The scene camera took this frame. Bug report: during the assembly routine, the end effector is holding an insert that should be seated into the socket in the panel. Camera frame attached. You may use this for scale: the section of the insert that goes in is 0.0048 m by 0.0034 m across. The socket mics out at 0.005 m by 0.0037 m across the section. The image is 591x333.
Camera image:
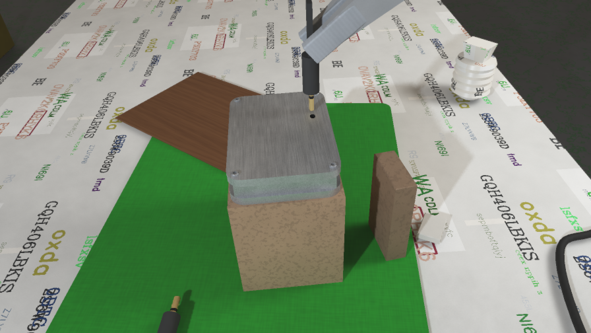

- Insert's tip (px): (311, 109)
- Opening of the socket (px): (312, 116)
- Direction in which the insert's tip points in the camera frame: [0.04, 0.77, 0.64]
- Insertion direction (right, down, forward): [0.04, 0.77, 0.63]
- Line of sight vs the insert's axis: 57.7 degrees
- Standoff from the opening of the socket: 0.0012 m
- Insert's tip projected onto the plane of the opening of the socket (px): (311, 110)
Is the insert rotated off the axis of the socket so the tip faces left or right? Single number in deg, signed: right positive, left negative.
0.0
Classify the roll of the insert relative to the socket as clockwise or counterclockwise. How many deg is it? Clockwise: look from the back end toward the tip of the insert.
Unclear from this view: probably between 31.0 degrees clockwise and 30.0 degrees counterclockwise. A closer look or another angle would help.
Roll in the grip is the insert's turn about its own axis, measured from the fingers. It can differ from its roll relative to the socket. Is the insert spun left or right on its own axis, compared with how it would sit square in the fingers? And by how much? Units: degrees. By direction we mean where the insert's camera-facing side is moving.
Can't tell exactly from this view: probably between 50.0 degrees left and 11.0 degrees right. A closer look or another angle would help.
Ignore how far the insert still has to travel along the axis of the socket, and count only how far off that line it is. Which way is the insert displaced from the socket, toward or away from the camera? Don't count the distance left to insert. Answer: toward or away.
away
